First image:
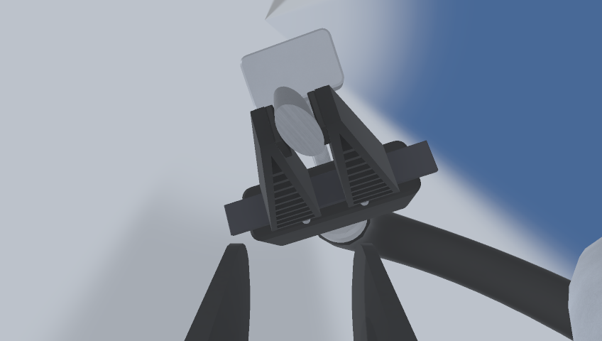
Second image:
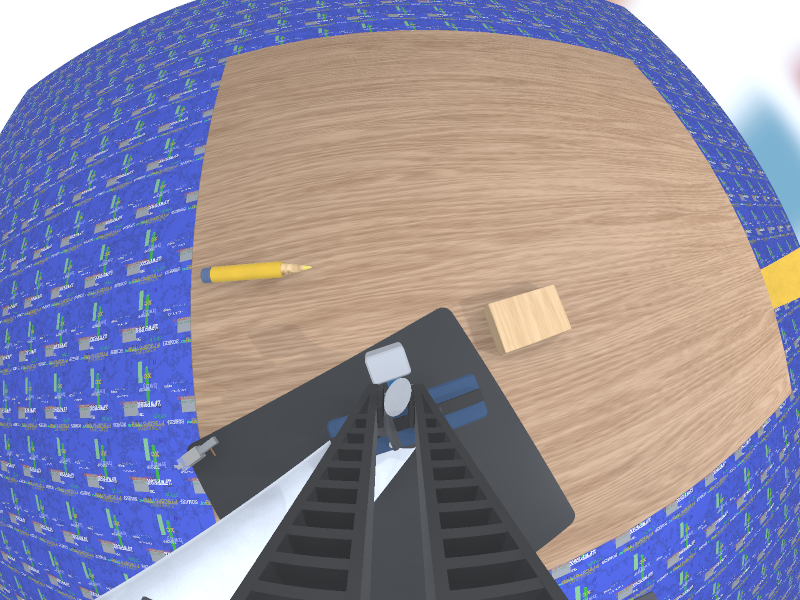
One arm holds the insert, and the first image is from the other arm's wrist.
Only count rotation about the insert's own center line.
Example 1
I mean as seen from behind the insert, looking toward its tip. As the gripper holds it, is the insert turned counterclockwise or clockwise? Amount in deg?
clockwise, 22°

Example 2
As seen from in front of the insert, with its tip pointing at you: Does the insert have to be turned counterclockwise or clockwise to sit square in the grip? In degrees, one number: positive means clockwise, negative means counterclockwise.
22

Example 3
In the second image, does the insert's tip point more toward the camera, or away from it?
away

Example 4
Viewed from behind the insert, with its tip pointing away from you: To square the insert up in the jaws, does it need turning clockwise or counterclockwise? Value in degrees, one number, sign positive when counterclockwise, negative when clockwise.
22
